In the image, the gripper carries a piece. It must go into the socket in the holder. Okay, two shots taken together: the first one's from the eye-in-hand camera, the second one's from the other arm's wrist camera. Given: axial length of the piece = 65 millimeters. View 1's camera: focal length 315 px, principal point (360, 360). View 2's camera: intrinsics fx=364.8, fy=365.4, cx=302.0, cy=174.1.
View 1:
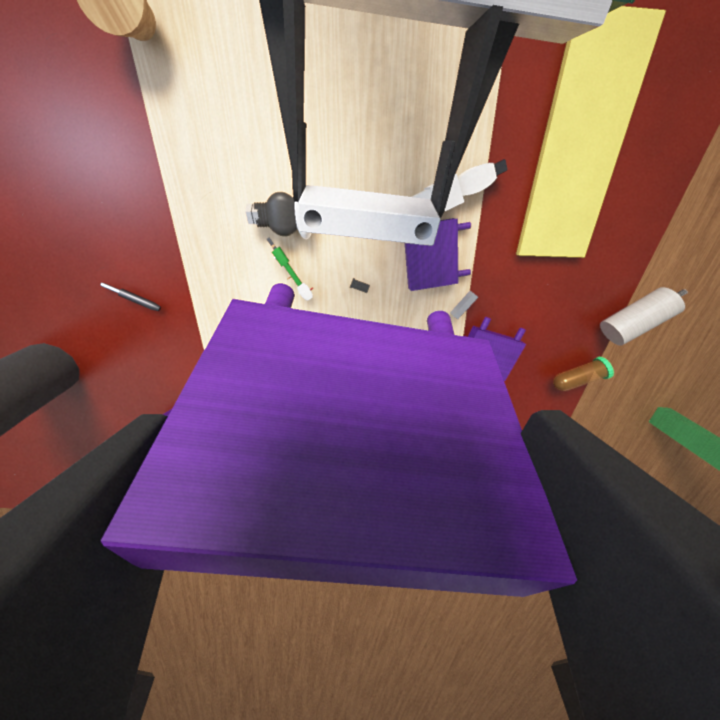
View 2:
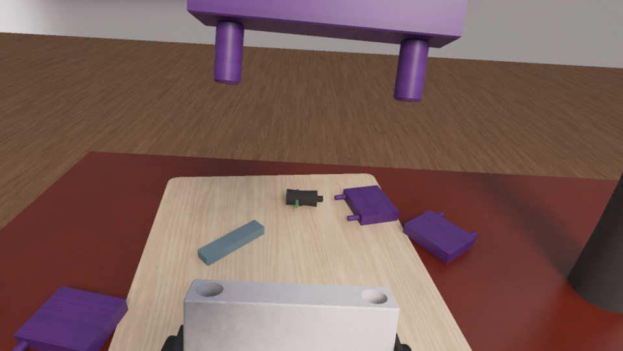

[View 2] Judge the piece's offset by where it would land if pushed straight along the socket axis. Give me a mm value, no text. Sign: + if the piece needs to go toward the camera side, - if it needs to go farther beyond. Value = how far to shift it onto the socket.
3.2
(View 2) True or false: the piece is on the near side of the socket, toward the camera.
False
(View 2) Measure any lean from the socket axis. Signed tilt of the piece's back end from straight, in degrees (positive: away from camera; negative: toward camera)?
+3°
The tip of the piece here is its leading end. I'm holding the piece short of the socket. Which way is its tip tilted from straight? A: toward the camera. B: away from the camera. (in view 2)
A
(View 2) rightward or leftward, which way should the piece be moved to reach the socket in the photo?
leftward
